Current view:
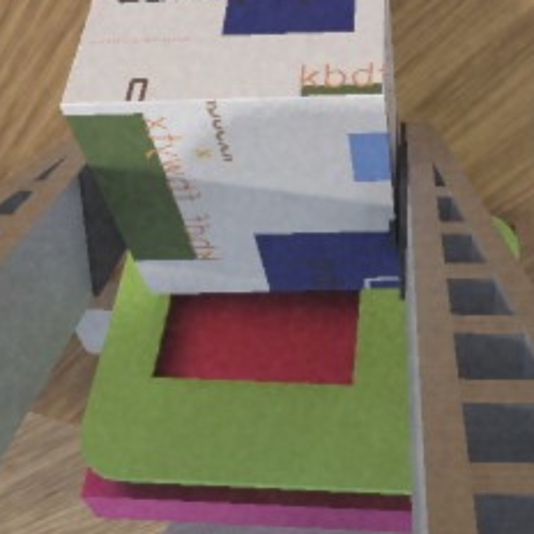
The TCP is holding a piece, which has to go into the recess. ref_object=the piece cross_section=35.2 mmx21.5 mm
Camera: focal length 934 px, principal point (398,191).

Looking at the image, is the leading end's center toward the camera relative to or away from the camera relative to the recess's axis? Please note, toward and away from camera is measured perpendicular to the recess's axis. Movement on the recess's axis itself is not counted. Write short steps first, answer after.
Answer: Leading end at (280,229), recess at (259,322)
Gap along the axis ≈ 45.0 mm
Pushed straight in, it lands at (307,370)
Its miss has a component of 57.6 px toward the camera
Scale that way ≈ 4.68 px/mm
Offset = 57.6 / 4.68 = 12.3 mm
Final answer: Toward

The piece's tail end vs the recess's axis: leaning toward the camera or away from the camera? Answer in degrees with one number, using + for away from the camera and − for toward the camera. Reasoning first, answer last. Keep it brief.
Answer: If it were straight, the piece would be seen about 36° from end-on
It's seen about 37° from end-on
Its tail end leans 37 - 36 = 1° away from the camera, so its leading end points toward the camera
Final answer: +1

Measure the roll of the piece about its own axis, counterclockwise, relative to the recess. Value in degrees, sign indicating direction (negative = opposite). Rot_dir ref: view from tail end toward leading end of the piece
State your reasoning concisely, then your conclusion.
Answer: Across its leading end, its midline runs from (162,232) to (400,226)
Matched to the recess, that would run from (163,228) to (400,231)
So it's rolled about 3° counterclockwise
Final answer: +3

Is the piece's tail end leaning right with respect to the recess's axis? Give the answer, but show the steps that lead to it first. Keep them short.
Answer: Leading end at (280,229)
30 mm back along its center line: (245,85)
If it were straight, that would be at (254,87)
The difference has a component of 8.2 px left
At about 8.29 px/mm, that's 8.2 / 8.29 = 1.0 mm
Its tail end leans asin(1.0 / 30) = 2° that way, so its leading end points right
Final answer: No

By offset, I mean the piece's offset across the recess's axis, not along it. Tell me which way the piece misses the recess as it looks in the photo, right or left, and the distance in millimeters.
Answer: Right, 6.6 millimeters

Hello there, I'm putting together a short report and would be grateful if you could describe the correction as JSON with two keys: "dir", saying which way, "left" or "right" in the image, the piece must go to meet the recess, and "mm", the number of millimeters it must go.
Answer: {"dir": "left", "mm": 6.6}

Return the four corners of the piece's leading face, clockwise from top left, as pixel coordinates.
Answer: (173,176), (400,170), (400,289), (150,294)

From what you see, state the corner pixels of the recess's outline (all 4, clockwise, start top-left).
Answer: (175,266), (361,273), (352,383), (150,374)

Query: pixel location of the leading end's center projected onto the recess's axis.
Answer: (223,176)

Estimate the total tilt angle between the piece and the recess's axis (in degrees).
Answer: 2°
